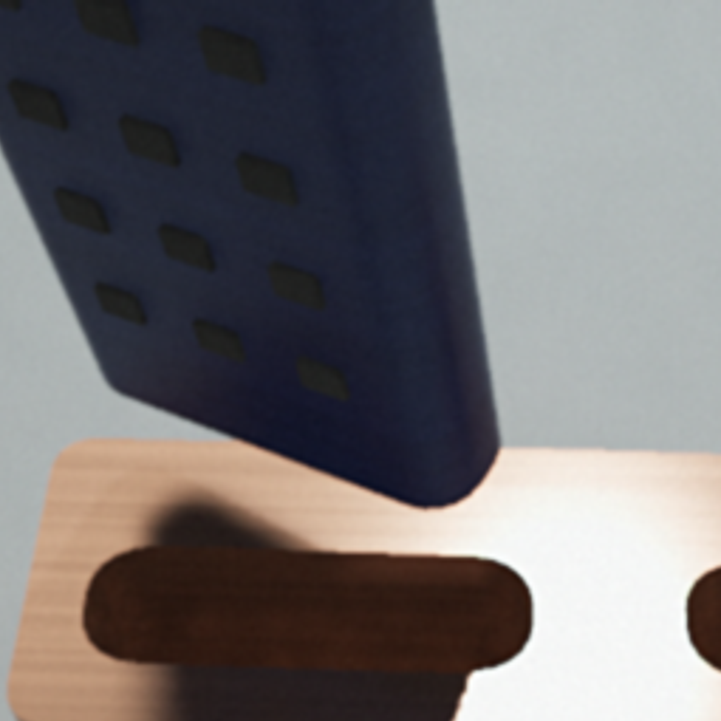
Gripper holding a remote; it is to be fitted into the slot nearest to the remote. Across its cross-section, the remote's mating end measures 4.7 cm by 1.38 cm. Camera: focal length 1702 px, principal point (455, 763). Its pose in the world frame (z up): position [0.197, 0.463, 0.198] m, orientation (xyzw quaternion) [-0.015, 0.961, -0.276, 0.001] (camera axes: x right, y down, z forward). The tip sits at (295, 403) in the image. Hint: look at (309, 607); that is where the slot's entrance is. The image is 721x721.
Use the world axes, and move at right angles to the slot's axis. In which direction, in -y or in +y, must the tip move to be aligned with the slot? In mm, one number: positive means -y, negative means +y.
-14.6

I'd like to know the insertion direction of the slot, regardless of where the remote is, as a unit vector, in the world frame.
[0.00, 0.00, -1.00]

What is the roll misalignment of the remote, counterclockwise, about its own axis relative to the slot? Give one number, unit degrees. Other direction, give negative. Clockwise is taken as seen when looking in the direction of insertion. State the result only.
-28

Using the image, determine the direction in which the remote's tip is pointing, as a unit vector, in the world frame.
[-0.12, -0.07, -0.99]

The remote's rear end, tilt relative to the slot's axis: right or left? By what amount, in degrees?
Left, 8 degrees

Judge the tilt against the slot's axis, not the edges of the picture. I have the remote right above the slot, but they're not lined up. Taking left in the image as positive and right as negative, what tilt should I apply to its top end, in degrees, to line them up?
-8°

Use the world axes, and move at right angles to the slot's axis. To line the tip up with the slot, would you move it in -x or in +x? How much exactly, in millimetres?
-x, 1.5 mm

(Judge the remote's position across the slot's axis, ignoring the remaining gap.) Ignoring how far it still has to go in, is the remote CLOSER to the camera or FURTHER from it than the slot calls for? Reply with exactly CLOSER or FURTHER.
FURTHER

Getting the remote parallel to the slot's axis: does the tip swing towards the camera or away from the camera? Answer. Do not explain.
Towards

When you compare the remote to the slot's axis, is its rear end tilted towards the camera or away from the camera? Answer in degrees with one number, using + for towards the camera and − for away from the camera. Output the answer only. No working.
3

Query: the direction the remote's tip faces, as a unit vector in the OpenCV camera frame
[0.12, 0.47, 0.87]

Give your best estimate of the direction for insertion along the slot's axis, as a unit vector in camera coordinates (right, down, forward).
[-0.01, 0.53, 0.85]

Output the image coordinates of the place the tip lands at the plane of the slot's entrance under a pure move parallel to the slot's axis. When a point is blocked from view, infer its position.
(305, 504)
